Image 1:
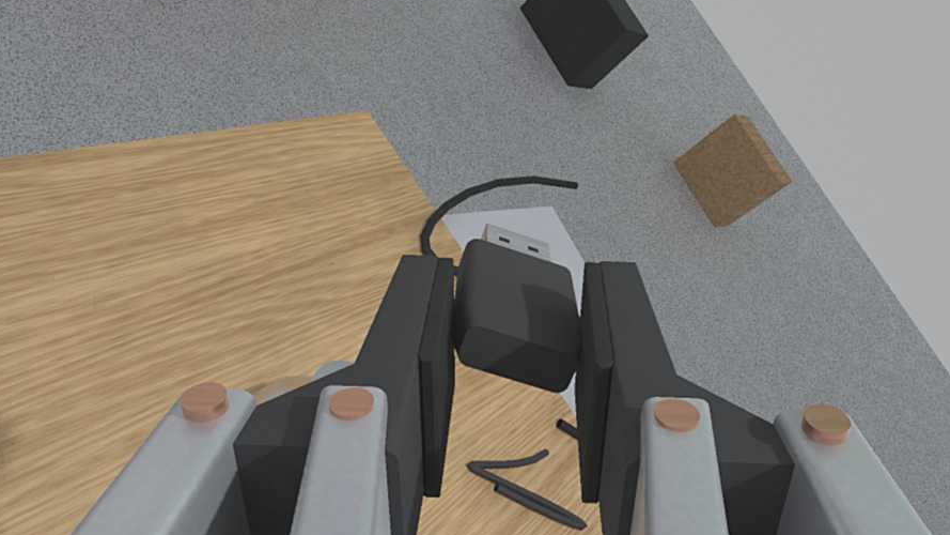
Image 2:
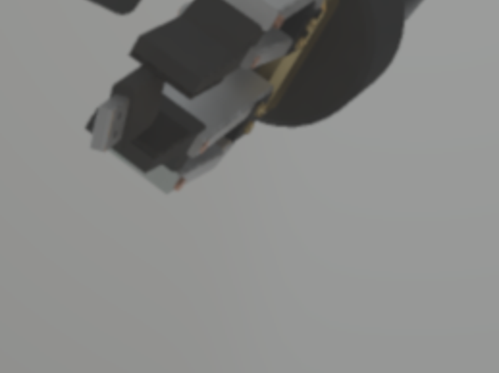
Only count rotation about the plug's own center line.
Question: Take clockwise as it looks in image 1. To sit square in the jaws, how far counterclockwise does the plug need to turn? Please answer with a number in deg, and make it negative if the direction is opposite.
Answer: 18
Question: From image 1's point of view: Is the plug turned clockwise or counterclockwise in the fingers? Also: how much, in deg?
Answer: Clockwise, 18°
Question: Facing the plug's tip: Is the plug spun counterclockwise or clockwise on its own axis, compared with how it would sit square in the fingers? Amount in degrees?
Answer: Counterclockwise, 18°
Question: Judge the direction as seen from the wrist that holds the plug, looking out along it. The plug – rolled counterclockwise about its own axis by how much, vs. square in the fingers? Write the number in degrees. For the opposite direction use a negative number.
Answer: -18
